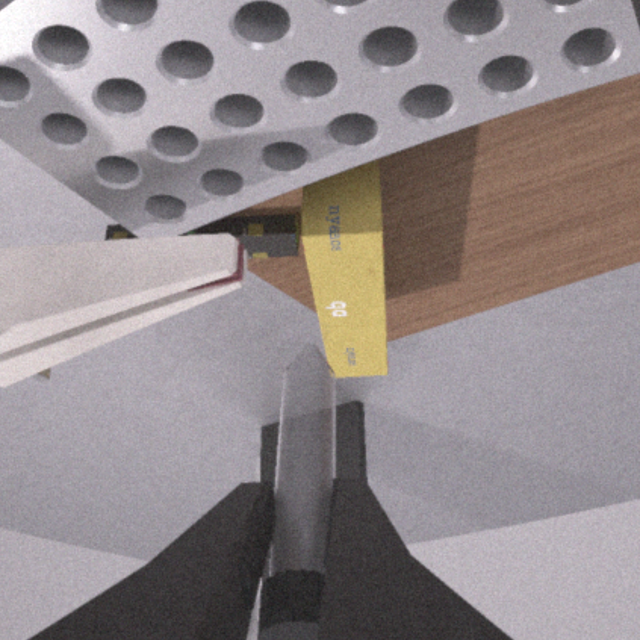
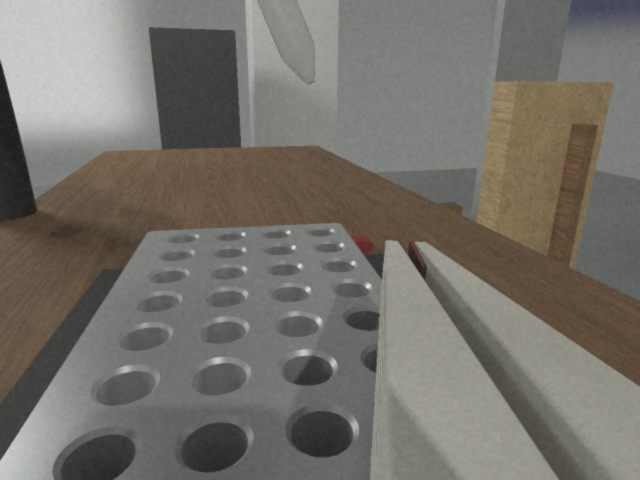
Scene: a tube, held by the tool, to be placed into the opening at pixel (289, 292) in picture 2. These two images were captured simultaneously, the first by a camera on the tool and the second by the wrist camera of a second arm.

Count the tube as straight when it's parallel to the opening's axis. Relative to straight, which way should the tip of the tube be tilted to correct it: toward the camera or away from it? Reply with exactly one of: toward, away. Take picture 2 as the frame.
away
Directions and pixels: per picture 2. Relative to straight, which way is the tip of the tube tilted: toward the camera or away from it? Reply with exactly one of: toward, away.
toward
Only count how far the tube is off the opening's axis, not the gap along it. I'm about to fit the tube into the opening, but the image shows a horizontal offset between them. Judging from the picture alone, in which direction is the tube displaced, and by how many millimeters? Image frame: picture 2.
Right, 9 mm.
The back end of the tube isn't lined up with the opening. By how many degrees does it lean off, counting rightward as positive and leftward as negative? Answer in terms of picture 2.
-23.3°
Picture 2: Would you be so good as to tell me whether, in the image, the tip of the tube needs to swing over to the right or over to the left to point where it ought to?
It needs to swing 23.3° over to the left.
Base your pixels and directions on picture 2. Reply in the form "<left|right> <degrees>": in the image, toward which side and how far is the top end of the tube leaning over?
left 23.3
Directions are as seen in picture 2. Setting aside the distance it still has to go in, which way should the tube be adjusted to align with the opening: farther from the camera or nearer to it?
Farther
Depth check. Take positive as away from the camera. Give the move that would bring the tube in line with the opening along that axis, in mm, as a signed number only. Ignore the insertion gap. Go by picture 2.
+4
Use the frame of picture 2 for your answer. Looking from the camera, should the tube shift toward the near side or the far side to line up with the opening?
Far side
